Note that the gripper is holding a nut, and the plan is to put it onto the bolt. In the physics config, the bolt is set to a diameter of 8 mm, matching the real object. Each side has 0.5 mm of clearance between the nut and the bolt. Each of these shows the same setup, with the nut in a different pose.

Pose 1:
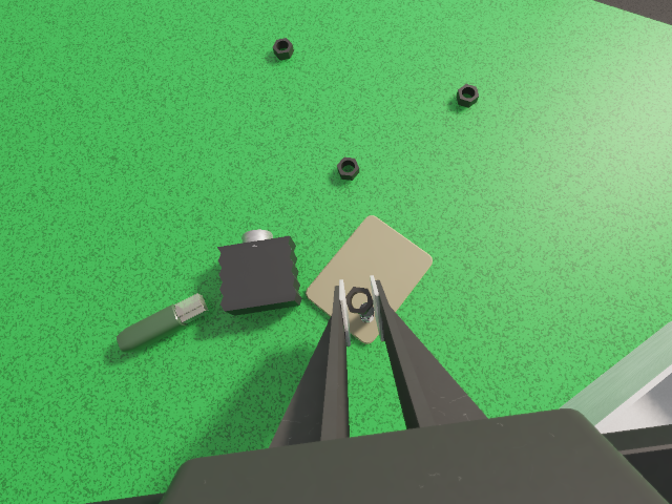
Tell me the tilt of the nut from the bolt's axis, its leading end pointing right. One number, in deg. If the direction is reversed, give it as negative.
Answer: 5.4
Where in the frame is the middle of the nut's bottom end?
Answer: [360, 301]
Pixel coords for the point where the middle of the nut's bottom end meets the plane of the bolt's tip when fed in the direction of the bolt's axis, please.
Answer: [360, 301]

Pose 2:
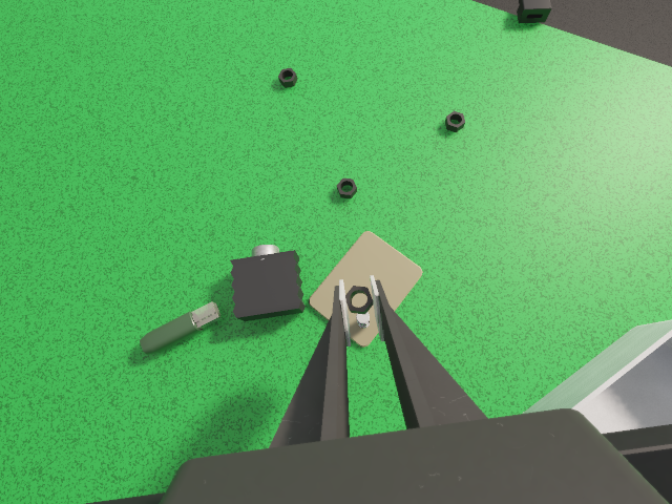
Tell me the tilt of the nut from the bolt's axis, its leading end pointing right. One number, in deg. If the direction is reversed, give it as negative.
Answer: 6.0
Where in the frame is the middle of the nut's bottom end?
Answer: [360, 301]
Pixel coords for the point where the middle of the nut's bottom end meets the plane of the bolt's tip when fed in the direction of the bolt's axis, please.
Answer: [361, 310]

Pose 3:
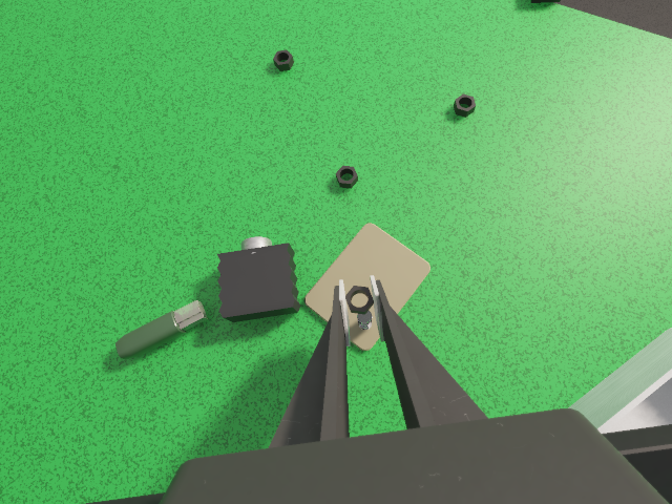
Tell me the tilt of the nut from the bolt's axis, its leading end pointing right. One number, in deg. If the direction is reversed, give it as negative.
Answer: 1.6
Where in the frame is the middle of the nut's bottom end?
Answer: [359, 301]
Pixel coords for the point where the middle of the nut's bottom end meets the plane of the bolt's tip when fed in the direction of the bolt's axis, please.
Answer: [360, 302]

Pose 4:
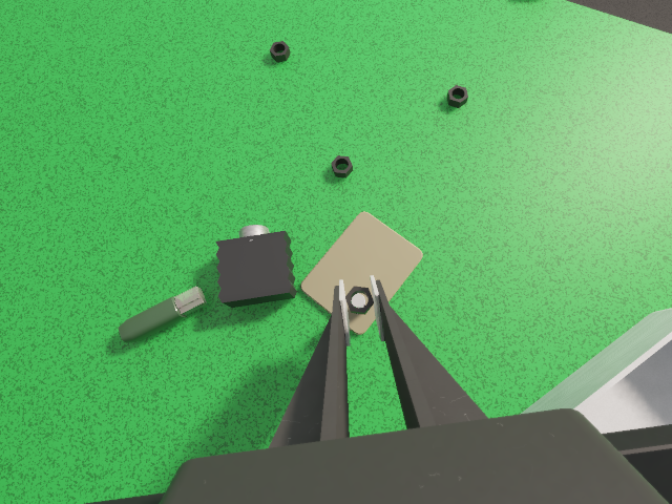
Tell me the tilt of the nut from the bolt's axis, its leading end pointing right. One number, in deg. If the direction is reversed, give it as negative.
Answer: 1.1
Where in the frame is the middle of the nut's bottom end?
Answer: [359, 301]
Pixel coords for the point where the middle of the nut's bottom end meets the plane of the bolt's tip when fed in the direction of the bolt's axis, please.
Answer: [360, 304]

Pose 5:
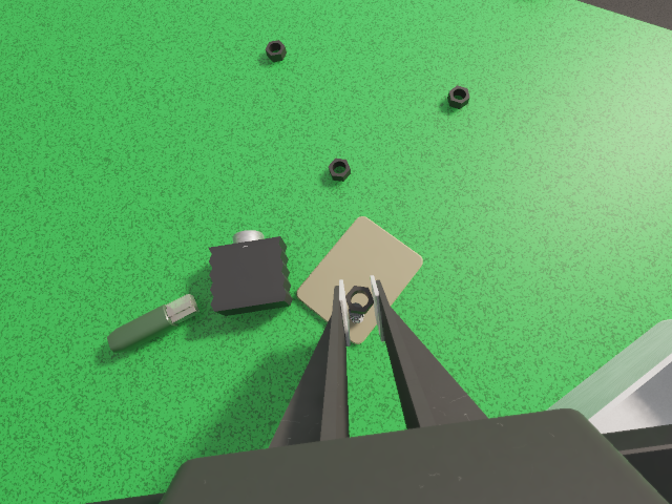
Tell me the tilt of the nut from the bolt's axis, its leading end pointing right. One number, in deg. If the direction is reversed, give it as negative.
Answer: 0.0
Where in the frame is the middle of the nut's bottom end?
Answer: [359, 301]
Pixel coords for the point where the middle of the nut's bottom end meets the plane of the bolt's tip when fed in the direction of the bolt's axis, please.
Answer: [359, 302]

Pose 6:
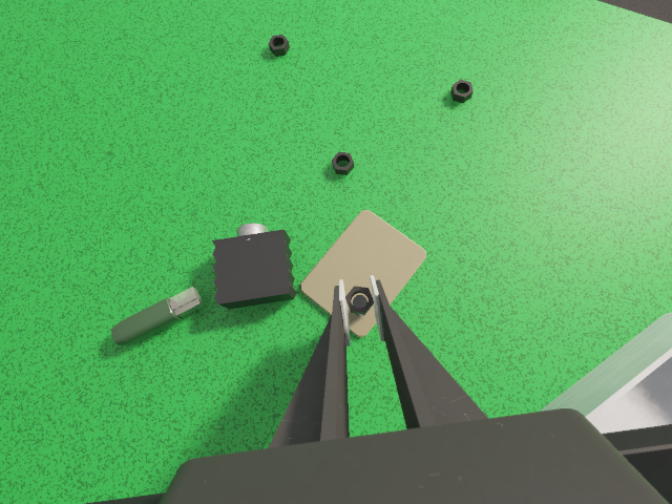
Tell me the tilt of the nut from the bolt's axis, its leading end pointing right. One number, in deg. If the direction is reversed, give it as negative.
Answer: 0.0
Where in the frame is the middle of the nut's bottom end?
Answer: [359, 301]
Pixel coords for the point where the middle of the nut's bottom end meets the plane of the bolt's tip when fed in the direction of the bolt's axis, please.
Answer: [359, 301]
